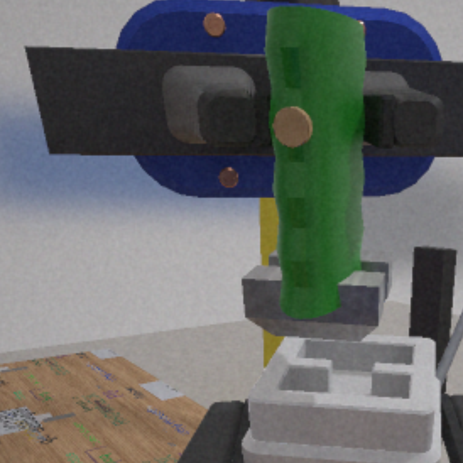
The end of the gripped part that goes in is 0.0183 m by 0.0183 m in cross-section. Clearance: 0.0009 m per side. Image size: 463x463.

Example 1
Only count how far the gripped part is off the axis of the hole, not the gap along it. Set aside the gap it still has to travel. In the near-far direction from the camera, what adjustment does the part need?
Move it farther from the camera.
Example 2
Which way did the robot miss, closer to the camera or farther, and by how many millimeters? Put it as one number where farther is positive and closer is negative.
-4.9 mm
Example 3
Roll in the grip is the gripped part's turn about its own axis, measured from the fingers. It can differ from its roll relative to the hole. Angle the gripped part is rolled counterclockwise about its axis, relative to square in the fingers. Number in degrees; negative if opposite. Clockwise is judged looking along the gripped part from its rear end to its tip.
-18
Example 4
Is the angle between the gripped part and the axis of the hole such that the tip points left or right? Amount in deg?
0 degrees
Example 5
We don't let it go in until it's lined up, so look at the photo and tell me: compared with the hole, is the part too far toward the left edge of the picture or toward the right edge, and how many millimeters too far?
Toward the left edge, 4.1 mm
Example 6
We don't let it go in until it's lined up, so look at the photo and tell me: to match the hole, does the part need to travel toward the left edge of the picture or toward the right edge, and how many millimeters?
Toward the right edge, 4.1 mm
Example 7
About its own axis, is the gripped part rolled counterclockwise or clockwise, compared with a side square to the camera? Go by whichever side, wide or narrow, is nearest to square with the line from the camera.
clockwise
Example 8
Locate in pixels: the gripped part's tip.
(325, 323)
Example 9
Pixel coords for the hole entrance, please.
(351, 364)
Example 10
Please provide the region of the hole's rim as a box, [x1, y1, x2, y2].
[280, 338, 413, 397]
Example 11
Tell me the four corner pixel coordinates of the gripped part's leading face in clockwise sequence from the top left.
(295, 306), (371, 311), (359, 341), (273, 335)
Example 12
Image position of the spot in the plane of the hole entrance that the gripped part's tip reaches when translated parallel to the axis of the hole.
(326, 378)
